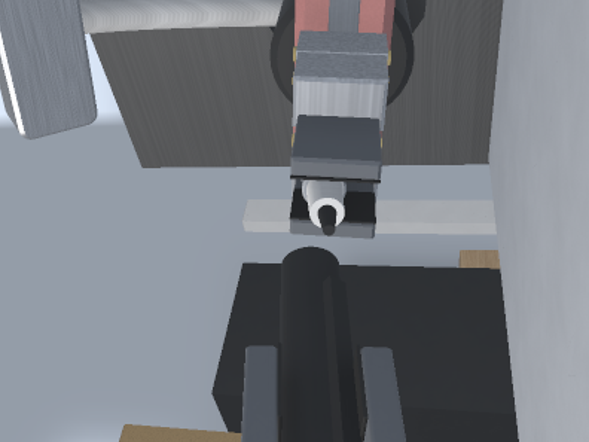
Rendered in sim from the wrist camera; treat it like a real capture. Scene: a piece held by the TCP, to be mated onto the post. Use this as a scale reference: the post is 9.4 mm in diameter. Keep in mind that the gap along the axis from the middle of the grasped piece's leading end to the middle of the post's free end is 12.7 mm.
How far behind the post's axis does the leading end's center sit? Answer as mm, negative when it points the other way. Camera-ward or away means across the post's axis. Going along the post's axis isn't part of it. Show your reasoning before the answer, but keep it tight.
Leading end at x=310, y=266, post at x=329, y=230
Gap along the axis ≈ 12.7 mm
Pushed straight on, it lands at x=308, y=236
Its miss has a component of 4.6 px away from the viewer
Scale that way ≈ 3.71 px/mm
Offset = 4.6 / 3.71 = 1.2 mm
Answer: 1.2
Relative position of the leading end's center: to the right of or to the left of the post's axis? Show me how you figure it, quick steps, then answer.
Leading end at x=310, y=266, post at x=329, y=230
Gap along the axis ≈ 12.7 mm
Pushed straight on, it lands at x=308, y=236
Its miss has a component of 21.3 px to the left
Scale that way ≈ 4.3 px/mm
Offset = 21.3 / 4.3 = 5.0 mm
Answer: left
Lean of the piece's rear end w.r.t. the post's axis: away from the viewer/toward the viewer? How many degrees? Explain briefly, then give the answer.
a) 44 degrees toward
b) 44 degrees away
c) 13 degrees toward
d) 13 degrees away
Leading end at x=310, y=266
30 mm back along its center line: x=315, y=385
If it were straight, that would be at x=315, y=360
The difference has a component of 27.8 px away from the viewer
At about 4.3 px/mm, that's 27.8 / 4.3 = 6.5 mm
Its rear end leans asin(6.5 / 30) = 13° that way, so its leading end points toward the viewer
Answer: d
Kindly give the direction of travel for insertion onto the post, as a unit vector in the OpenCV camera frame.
[0.01, -0.46, 0.89]
